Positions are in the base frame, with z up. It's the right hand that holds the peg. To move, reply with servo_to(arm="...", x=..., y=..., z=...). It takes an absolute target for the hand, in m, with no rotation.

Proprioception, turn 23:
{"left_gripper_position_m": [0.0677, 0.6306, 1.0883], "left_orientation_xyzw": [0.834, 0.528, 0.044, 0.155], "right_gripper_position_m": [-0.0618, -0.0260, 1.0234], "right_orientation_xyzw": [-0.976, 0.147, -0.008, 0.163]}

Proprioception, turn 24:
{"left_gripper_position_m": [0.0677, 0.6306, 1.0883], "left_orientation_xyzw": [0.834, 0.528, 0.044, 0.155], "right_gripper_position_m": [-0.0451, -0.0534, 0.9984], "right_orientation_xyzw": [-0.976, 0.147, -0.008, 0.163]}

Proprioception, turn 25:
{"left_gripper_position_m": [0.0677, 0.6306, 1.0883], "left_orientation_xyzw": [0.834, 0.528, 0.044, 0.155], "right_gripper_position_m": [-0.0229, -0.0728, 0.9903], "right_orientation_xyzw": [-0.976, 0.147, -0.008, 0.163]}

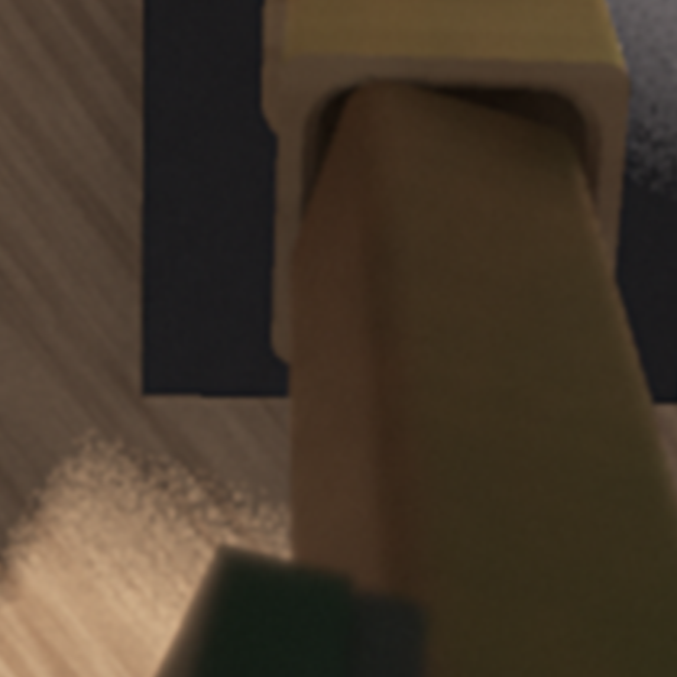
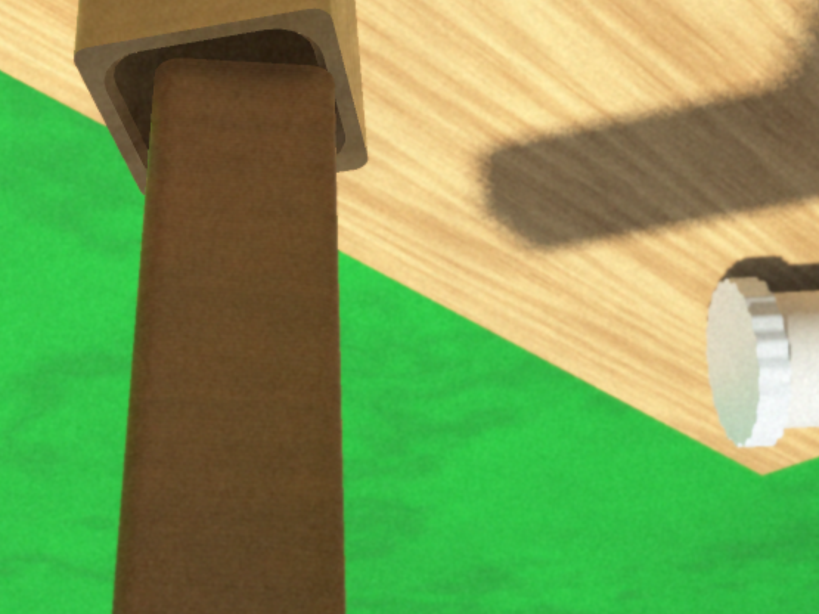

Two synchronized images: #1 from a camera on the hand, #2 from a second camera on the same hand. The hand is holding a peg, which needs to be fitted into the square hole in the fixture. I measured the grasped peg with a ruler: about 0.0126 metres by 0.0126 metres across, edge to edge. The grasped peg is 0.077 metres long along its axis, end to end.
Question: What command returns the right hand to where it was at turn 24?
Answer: servo_to(arm="right", x=-0.0451, y=-0.0534, z=0.9984)
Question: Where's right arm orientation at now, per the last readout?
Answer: [-0.976, 0.147, -0.008, 0.163]
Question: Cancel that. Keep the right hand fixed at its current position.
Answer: servo_to(arm="right", x=-0.0229, y=-0.0728, z=0.9903)
